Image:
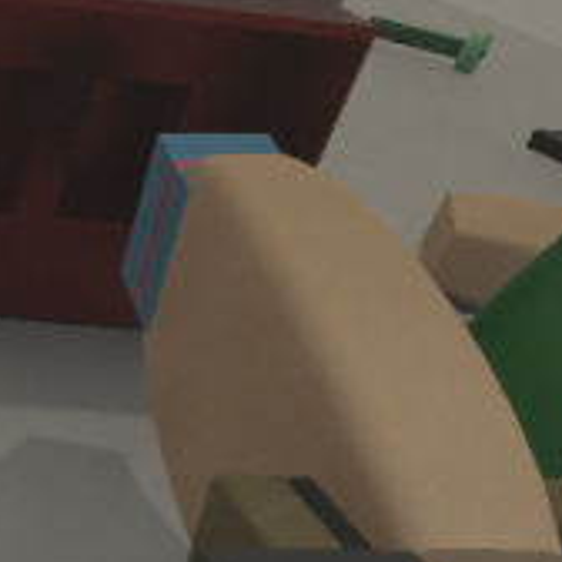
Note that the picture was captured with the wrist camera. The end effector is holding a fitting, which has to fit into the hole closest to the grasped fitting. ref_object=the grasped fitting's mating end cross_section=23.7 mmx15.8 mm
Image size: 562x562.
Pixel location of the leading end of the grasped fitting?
[189, 202]
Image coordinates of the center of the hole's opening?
[120, 153]
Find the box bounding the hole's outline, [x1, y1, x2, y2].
[52, 76, 193, 225]
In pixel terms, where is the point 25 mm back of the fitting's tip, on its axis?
[233, 290]
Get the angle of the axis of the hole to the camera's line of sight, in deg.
29
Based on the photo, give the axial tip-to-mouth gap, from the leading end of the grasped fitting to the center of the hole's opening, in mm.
25
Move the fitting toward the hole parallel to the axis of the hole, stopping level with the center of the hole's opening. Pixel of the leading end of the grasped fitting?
[134, 146]
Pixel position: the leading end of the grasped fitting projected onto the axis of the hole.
[173, 210]
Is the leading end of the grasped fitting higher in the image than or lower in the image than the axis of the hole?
Higher
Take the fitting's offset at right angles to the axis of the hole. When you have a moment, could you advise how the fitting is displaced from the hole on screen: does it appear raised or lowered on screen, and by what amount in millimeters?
Raised, 1 mm
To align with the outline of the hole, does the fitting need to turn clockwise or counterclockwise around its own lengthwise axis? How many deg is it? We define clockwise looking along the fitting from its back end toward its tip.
8° clockwise
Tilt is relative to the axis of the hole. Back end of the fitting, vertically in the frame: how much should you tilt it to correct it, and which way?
6°, up
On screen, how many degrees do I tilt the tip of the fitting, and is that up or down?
6°, down
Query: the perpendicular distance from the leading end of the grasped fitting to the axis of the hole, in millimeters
2
